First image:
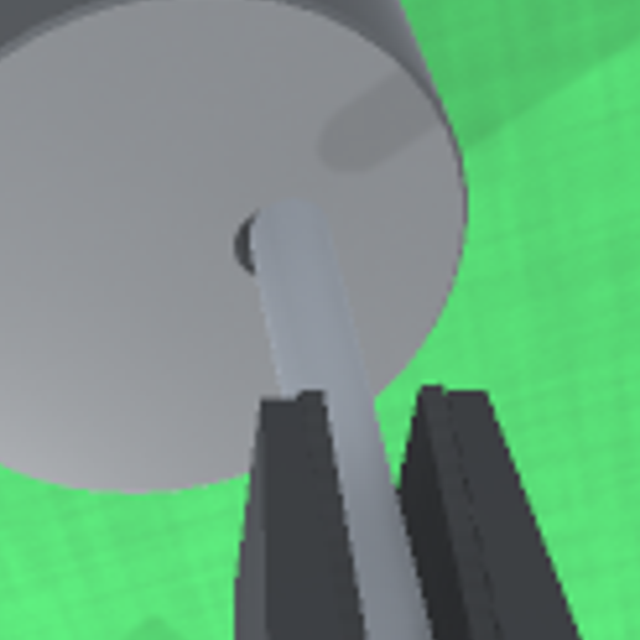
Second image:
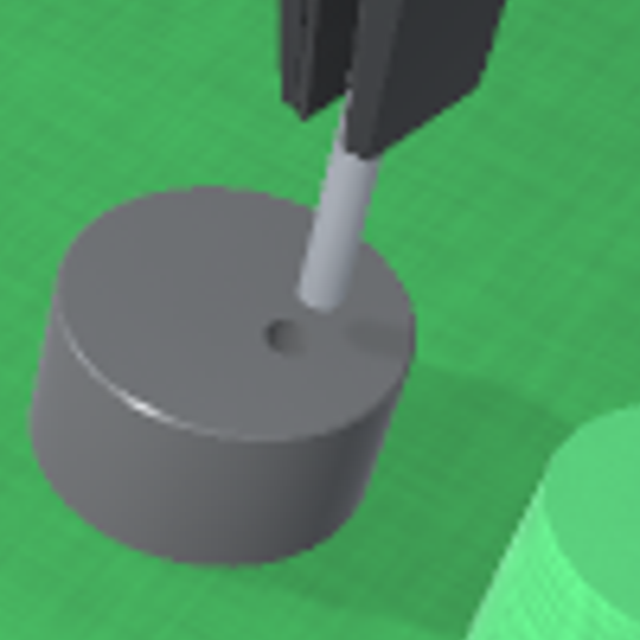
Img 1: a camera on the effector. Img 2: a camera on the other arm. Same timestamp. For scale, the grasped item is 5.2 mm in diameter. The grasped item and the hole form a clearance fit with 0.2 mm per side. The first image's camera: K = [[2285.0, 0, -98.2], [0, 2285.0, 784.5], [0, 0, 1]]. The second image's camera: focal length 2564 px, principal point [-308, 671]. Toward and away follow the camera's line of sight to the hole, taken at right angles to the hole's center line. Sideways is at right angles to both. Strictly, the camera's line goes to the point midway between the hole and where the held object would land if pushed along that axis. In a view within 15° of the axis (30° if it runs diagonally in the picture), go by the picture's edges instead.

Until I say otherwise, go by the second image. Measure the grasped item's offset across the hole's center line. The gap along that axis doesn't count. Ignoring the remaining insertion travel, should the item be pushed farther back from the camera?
No.
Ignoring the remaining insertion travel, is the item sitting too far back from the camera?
Yes.
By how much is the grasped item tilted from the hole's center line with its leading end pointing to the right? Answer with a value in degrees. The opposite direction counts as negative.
+2
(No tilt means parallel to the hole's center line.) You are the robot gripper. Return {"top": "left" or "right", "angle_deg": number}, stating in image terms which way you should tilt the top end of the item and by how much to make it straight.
{"top": "right", "angle_deg": 2}
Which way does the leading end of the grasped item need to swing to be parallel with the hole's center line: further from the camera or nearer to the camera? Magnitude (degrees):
0°
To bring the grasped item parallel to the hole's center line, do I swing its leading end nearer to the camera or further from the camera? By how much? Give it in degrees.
0°
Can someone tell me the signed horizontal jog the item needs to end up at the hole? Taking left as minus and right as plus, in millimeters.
-2.0 mm
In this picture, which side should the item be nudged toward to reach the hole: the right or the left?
It should be nudged toward the left.
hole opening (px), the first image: [275, 242]
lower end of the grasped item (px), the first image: [288, 229]
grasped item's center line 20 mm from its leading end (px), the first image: [333, 425]
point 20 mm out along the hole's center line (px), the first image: [330, 426]
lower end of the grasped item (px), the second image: [321, 296]
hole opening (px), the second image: [289, 337]
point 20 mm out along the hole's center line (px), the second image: [330, 202]
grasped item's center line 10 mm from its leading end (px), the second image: [338, 227]
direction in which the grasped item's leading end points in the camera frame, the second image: [0.00, 0.63, 0.78]
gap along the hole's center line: 4.2 mm
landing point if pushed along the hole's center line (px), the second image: [312, 323]
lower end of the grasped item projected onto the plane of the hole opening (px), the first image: [277, 193]
